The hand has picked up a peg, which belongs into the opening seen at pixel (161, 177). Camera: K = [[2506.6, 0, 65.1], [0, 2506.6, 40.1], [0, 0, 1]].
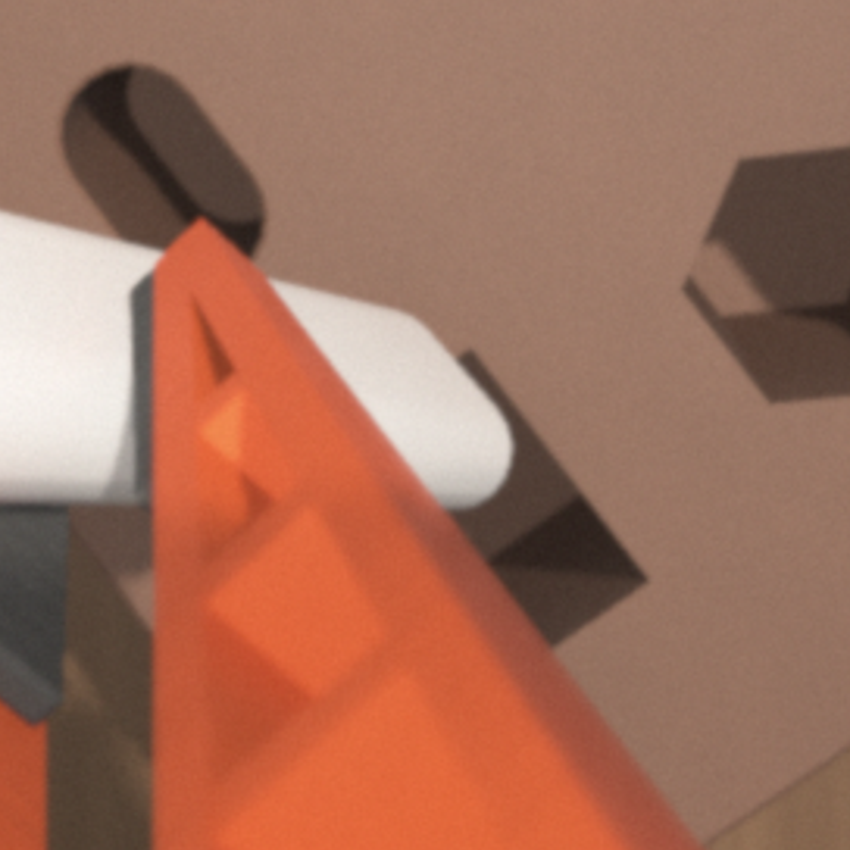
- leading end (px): (417, 408)
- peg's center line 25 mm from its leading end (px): (315, 394)
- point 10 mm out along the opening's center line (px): (145, 192)
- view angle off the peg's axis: 17°

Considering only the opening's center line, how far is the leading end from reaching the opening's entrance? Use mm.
Can't tell exactly when looking along the axis: roughly 0 to 19 mm. A side view would help.
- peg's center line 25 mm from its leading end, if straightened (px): (408, 482)
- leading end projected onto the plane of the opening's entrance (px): (419, 393)

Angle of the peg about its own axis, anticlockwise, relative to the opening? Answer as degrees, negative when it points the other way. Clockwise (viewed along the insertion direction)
7

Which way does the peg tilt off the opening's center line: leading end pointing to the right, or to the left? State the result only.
right

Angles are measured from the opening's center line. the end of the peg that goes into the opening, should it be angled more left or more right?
left

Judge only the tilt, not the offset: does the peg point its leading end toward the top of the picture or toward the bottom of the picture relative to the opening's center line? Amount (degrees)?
13° down

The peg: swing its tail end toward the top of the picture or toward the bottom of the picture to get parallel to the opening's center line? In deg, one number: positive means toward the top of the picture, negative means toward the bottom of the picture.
-13

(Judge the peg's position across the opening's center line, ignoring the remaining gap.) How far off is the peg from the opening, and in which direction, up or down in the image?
18 mm down

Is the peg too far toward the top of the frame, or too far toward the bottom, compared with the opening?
Too far toward the bottom
